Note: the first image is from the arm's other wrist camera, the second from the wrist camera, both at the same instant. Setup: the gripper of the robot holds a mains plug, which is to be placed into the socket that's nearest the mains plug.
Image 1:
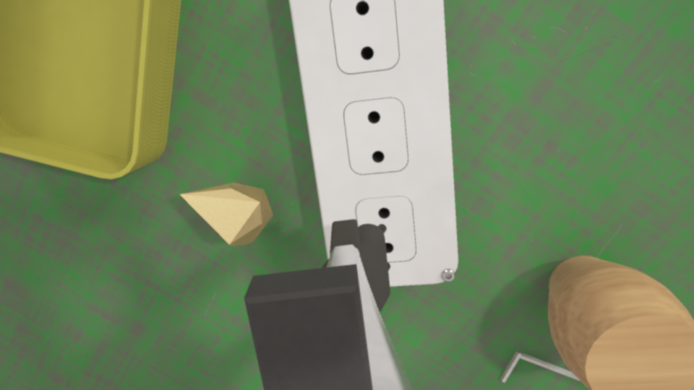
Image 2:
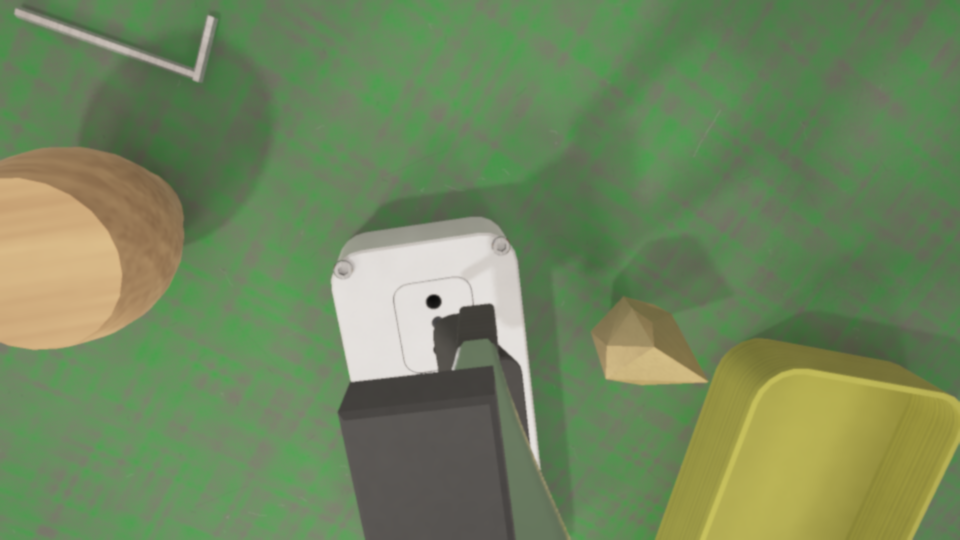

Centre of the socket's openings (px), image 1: (386, 230)
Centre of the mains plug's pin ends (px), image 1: (384, 246)
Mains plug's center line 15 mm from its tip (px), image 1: (374, 260)
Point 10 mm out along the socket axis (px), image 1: (385, 238)
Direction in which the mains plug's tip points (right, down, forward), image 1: [0.36, -0.30, 0.88]
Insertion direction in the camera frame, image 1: [0.10, -0.30, 0.95]
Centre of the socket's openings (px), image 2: (437, 325)
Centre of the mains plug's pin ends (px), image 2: (441, 347)
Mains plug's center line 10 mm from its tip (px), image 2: (450, 358)
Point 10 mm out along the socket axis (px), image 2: (438, 336)
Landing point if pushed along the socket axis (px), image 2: (438, 325)
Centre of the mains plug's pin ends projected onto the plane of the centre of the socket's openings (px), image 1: (385, 230)
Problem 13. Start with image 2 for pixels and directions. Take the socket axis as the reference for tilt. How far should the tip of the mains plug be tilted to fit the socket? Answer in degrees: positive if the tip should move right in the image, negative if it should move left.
+15.0°
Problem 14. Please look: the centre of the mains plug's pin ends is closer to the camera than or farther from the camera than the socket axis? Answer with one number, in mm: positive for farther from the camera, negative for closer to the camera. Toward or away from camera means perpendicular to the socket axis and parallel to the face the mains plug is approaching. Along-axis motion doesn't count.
0.0
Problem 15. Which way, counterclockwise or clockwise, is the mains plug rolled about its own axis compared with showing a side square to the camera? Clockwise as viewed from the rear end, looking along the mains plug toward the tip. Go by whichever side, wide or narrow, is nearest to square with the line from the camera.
Clockwise
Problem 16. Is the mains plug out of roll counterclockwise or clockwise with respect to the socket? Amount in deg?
0.0°
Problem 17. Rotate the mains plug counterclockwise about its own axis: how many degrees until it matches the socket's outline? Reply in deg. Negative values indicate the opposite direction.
0.0
